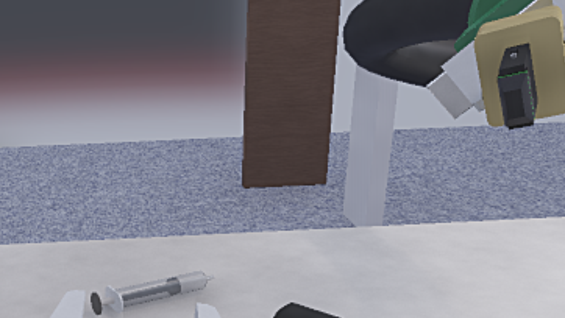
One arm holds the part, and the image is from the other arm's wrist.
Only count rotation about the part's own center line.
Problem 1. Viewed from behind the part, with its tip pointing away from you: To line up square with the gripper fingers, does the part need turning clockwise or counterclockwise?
clockwise
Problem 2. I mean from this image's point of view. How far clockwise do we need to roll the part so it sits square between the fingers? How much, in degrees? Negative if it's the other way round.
-27.1
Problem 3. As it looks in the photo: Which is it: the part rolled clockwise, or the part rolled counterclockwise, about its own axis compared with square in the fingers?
clockwise
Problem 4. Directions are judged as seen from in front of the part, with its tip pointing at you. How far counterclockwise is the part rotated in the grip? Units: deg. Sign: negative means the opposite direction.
-27.1
